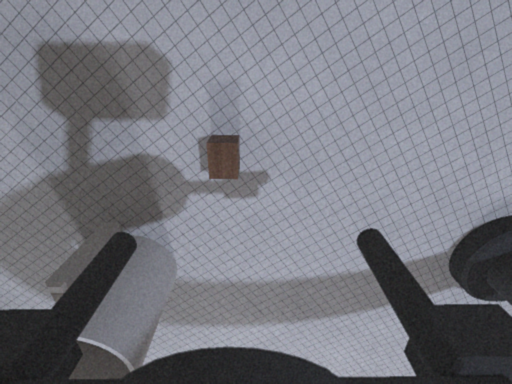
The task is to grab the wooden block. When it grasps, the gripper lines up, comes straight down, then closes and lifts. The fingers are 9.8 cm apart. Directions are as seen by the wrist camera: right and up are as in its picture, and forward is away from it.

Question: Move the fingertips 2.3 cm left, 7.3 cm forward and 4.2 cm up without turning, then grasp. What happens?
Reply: It's held firmly, and lifts cleanly.
